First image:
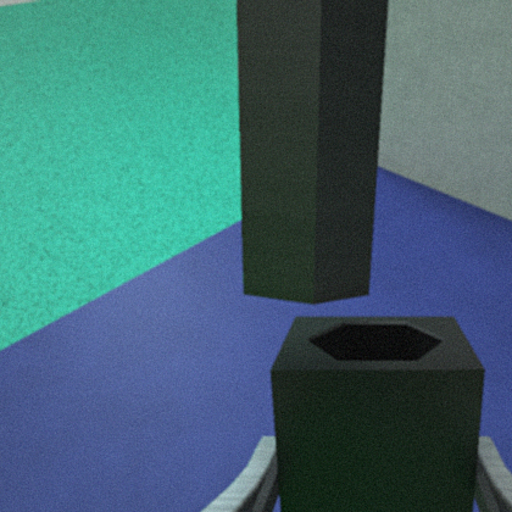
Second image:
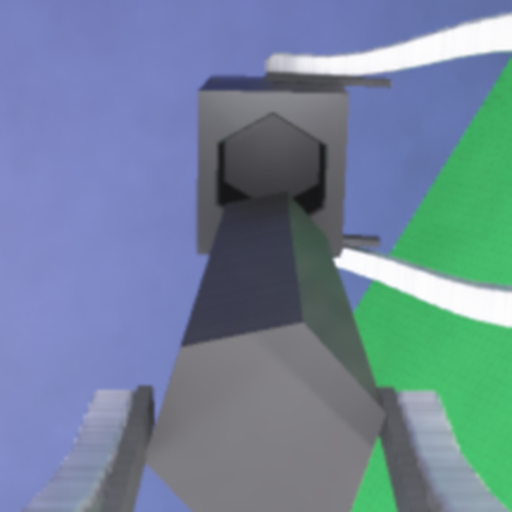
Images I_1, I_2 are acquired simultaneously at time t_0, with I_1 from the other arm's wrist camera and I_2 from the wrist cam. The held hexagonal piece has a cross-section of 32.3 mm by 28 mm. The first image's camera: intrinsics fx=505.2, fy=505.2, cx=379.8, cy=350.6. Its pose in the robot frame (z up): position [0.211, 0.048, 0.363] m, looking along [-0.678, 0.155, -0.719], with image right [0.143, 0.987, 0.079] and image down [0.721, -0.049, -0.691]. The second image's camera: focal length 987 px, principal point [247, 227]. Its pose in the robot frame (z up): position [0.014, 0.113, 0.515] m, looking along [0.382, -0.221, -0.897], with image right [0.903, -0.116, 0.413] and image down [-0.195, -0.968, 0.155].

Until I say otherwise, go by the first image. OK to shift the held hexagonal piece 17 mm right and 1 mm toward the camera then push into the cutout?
No. Swing the held hexagonal piece's rear end 4° left, pivoting on its tip. Roll it 17° counterclockwise, as seen from its rear end. Then make that move, and guide it straight in.
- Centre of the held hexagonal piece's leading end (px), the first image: [304, 286]
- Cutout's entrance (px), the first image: [376, 338]
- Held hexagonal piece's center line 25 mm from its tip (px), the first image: [306, 175]
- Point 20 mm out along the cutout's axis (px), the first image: [376, 257]
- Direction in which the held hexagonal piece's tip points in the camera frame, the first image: [-0.07, 0.93, 0.35]
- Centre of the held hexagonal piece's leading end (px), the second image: [266, 249]
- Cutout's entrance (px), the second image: [271, 175]
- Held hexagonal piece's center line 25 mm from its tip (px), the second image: [266, 269]
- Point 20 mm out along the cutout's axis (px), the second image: [270, 189]
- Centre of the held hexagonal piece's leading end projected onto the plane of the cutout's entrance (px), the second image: [267, 237]
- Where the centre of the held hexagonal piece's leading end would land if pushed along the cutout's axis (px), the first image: [306, 338]

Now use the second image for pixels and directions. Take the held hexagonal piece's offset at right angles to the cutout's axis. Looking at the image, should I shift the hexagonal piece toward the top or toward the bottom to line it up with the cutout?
Shift it toward the top of the image.
